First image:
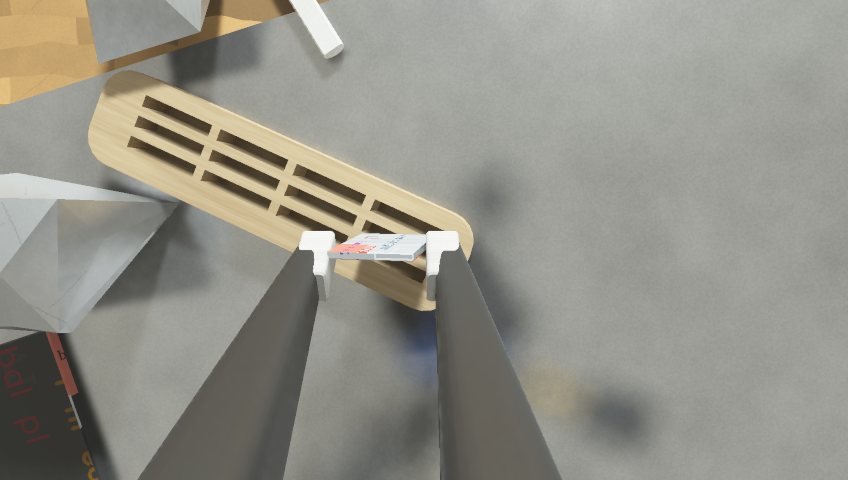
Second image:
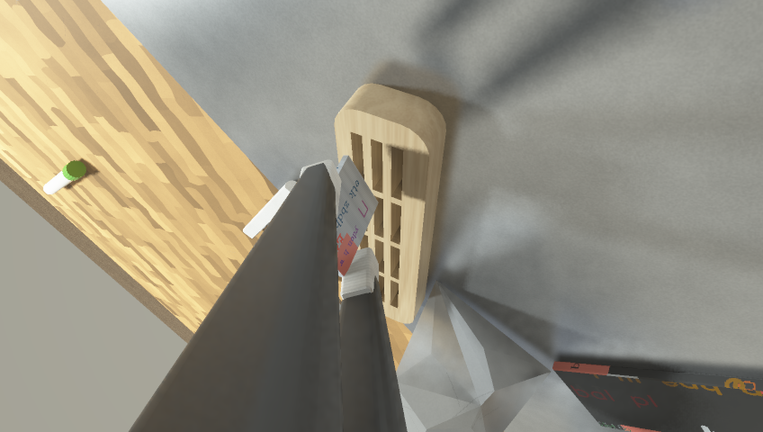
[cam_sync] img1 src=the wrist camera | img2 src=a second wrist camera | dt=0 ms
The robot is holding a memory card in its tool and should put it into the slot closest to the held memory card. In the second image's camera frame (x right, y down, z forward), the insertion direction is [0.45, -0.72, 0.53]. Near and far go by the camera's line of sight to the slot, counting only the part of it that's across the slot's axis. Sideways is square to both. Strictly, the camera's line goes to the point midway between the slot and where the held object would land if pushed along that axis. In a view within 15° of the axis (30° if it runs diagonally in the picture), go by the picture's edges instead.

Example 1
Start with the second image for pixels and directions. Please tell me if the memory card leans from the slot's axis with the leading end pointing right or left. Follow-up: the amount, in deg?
left, 7.0°

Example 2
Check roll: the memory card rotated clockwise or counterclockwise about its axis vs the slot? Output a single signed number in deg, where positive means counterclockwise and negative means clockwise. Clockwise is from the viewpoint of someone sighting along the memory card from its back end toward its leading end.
23.8

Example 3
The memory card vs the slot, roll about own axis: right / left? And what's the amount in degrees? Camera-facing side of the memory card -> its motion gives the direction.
left, 23.8°

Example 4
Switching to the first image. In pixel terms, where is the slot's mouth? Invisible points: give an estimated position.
x=398, y=241

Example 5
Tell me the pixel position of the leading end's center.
x=397, y=237

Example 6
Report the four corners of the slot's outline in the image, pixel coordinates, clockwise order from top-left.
x=366, y=219, x=436, y=251, x=431, y=263, x=361, y=231

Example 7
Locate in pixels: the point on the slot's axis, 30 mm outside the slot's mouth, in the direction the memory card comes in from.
x=381, y=249

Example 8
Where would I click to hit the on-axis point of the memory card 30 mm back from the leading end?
x=371, y=255

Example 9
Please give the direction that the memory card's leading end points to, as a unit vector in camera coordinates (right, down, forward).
[0.19, -0.17, 0.97]

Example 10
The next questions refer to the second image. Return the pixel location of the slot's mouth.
x=377, y=167

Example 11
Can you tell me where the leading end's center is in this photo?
x=361, y=179

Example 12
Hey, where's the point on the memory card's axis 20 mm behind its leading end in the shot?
x=339, y=225

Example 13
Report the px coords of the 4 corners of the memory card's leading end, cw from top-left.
x=343, y=154, x=348, y=154, x=378, y=202, x=373, y=202

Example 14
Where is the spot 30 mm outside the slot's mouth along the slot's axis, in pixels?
x=334, y=231

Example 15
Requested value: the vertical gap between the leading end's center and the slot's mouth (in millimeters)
7.2 mm

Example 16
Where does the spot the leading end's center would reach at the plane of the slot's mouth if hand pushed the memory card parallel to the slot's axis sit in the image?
x=371, y=165

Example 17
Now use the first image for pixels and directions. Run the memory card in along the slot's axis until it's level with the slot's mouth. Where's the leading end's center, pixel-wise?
x=401, y=235
